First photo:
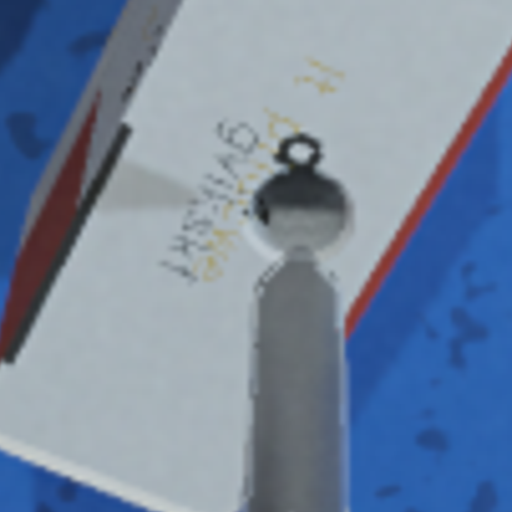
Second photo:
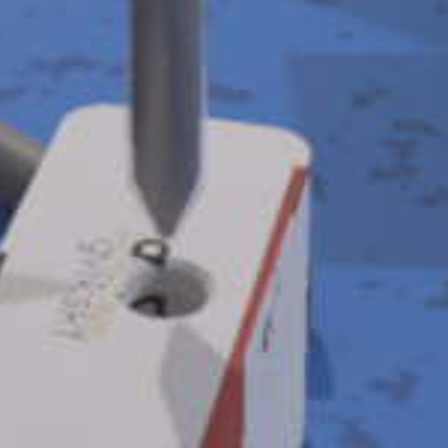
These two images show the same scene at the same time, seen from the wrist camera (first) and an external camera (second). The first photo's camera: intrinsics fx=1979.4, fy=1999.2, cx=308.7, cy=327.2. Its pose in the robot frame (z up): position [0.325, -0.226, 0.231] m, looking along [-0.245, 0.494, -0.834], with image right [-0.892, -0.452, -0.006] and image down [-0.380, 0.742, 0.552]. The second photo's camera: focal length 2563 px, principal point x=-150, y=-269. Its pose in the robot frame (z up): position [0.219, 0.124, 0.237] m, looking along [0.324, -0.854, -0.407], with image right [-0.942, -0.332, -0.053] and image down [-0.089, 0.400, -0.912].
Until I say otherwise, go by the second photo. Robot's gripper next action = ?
It's lined up and straight, so guide it straight in.
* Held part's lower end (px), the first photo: x=299, y=254
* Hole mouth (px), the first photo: x=298, y=217
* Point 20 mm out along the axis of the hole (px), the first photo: x=296, y=319
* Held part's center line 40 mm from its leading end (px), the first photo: x=295, y=493
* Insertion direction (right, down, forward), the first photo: [0.01, -0.55, 0.83]
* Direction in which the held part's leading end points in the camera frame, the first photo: [0.01, -0.55, 0.83]
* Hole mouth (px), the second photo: x=164, y=287
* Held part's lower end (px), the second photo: x=166, y=237
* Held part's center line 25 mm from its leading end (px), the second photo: x=165, y=59
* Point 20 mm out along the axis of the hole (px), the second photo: x=163, y=148
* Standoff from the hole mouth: 0.74 cm
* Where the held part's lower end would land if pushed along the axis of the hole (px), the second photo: x=166, y=288
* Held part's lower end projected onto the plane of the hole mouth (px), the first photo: x=300, y=219
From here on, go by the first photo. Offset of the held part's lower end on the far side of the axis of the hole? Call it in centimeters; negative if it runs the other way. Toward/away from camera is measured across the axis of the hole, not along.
+0.02
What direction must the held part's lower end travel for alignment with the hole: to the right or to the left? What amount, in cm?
Left, 0.02 cm
